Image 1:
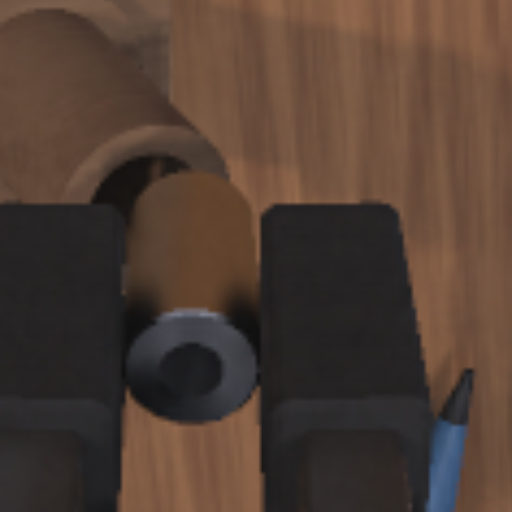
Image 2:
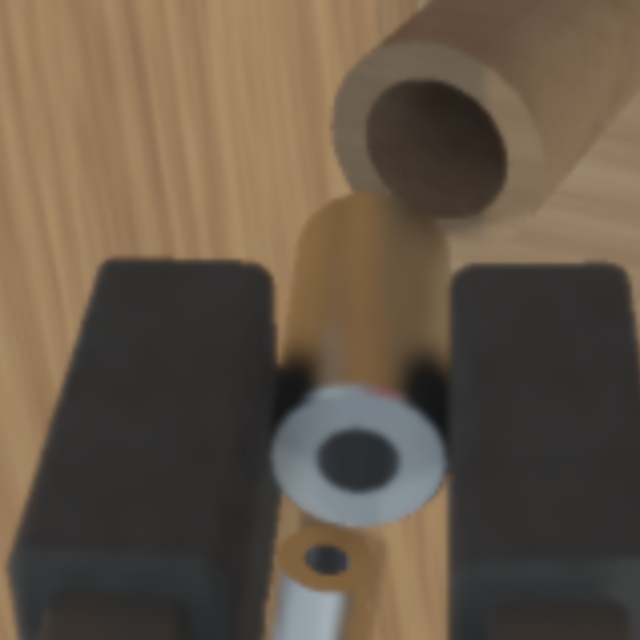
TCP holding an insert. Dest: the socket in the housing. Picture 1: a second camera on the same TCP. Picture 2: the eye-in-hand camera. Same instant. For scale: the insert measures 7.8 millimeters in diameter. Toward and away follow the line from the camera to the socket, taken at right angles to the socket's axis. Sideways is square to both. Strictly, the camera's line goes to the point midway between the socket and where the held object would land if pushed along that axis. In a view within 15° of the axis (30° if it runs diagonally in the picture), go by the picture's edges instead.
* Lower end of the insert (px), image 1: (191, 225)
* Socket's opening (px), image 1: (145, 210)
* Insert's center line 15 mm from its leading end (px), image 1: (191, 352)
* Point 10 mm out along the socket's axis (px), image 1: (208, 282)
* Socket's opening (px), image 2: (435, 149)
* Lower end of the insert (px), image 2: (373, 258)
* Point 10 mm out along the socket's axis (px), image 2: (348, 235)
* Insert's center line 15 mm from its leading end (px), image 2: (359, 435)
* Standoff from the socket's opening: 0.007 m
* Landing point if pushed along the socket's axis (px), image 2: (435, 194)
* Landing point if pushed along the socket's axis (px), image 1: (145, 174)
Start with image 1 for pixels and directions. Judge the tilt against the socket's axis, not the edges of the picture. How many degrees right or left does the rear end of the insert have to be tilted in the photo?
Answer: 19° right.
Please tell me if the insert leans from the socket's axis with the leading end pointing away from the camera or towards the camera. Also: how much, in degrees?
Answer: Away, 15°
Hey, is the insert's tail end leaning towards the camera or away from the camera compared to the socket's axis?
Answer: Towards
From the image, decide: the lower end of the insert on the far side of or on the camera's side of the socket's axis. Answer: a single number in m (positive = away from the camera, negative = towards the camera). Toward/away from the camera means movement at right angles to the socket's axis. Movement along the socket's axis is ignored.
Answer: -0.002
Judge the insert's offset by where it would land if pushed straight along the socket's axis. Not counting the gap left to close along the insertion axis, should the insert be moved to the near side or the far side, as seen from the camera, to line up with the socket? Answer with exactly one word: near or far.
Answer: far
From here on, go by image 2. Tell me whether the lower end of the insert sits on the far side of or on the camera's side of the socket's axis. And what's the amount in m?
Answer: Far side, 0.002 m
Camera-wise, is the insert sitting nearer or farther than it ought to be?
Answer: farther
